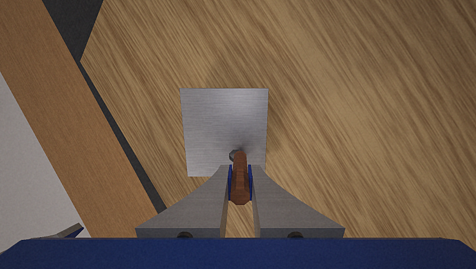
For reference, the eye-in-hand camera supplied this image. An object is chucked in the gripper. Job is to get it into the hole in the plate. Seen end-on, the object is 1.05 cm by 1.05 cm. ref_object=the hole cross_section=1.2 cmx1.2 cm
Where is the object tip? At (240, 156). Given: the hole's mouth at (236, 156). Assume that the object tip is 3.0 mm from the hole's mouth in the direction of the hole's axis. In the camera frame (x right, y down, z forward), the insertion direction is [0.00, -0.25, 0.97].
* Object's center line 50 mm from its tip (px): (240, 196)
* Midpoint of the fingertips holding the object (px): (240, 174)
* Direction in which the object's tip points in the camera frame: [0.00, -0.31, 0.95]
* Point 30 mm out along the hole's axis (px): (235, 172)
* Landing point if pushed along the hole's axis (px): (240, 155)
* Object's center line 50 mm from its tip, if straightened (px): (240, 191)
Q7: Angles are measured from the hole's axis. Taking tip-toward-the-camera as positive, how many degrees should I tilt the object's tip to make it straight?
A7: -3 degrees
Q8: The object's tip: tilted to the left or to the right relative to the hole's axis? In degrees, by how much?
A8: 0°
